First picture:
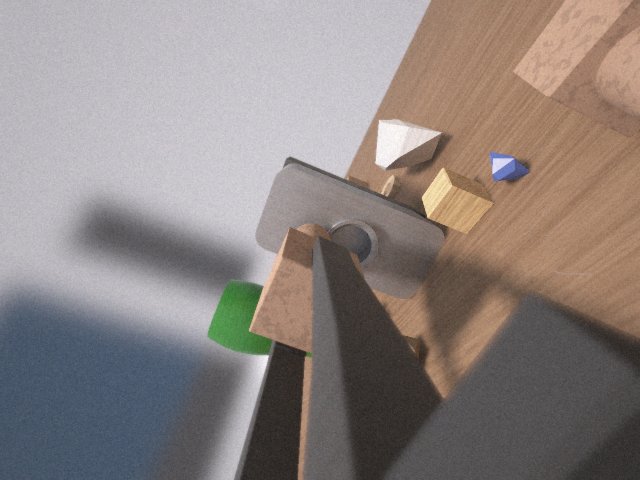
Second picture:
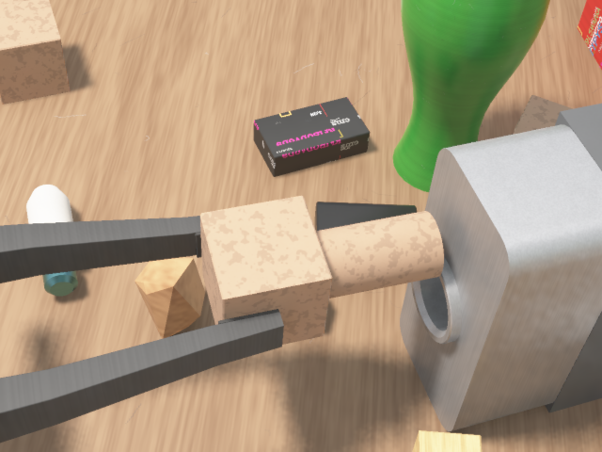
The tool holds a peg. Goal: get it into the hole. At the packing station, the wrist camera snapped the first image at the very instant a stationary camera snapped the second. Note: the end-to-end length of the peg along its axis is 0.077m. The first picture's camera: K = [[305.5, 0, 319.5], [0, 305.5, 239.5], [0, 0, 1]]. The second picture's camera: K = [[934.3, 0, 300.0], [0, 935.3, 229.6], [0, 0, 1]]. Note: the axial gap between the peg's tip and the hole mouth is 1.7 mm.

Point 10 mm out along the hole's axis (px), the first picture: x=353, y=252
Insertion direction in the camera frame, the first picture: [-0.02, -0.30, 0.95]
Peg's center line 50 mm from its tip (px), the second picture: x=291, y=270
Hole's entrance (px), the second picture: x=429, y=296
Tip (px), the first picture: x=310, y=241
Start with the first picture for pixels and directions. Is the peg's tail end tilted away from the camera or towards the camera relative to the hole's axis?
Away
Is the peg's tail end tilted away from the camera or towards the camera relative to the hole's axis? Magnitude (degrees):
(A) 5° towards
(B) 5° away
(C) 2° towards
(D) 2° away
D
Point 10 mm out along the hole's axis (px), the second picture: x=404, y=302
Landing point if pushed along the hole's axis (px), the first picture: x=311, y=240
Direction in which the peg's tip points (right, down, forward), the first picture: [-0.01, -0.34, 0.94]
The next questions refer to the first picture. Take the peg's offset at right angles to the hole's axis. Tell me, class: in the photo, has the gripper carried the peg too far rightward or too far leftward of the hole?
It has carried it too far leftward.
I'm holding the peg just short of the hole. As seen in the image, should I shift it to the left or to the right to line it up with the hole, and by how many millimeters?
To the right, 23.7 mm
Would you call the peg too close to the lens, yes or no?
Yes
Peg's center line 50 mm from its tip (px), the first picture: x=309, y=278
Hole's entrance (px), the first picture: x=351, y=247
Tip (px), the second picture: x=430, y=244
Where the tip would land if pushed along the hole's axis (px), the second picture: x=435, y=243
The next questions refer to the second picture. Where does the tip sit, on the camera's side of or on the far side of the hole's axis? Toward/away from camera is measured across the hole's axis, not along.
Camera's side
